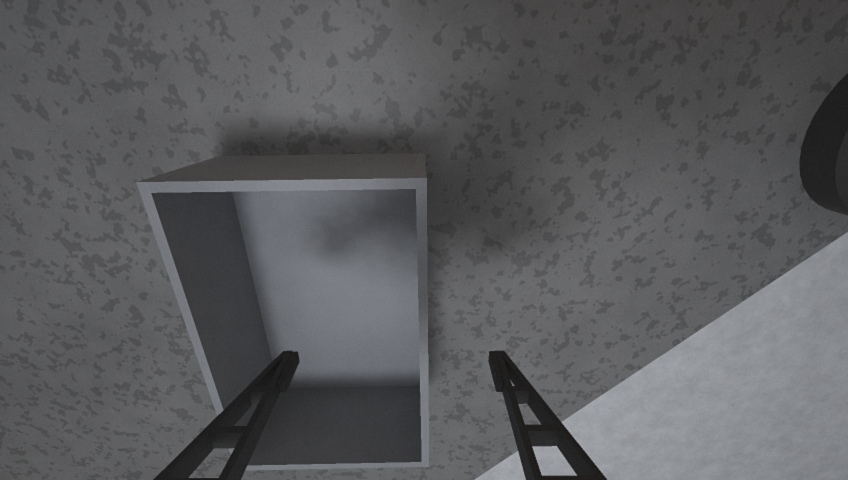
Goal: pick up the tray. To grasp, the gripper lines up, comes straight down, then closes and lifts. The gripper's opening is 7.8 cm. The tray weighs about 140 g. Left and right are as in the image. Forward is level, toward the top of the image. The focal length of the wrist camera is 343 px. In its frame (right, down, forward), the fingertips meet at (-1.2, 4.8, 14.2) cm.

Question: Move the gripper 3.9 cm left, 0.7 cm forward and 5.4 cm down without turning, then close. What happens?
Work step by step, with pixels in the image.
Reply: Open fingertips: (257, 278) and (400, 278)
Their height above the table: 1.3 cm
Way in: a finger hits the tray at (197, 332).
Answer: A finger hits the tray on the way in.
